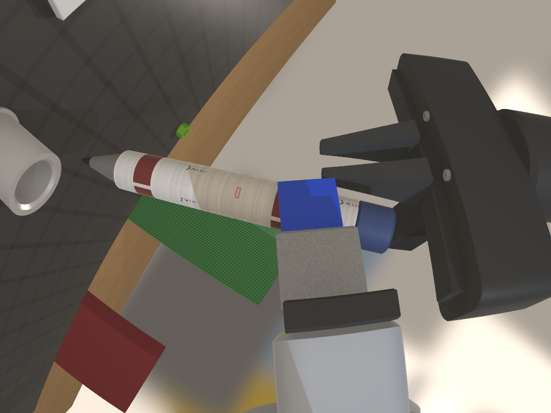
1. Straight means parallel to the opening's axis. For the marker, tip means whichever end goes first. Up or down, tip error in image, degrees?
Down 15°
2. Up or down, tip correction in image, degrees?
Up 15°
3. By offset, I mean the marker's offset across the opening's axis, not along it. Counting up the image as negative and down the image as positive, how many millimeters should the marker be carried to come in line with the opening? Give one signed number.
+23.6 mm
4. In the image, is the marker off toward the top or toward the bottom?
Top
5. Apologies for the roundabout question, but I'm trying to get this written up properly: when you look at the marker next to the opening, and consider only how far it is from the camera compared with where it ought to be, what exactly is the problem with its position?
It's too far from the camera
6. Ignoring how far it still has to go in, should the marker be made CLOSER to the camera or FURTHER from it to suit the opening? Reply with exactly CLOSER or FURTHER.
CLOSER
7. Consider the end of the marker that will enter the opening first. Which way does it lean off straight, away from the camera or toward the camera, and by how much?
Away from the camera, 17°
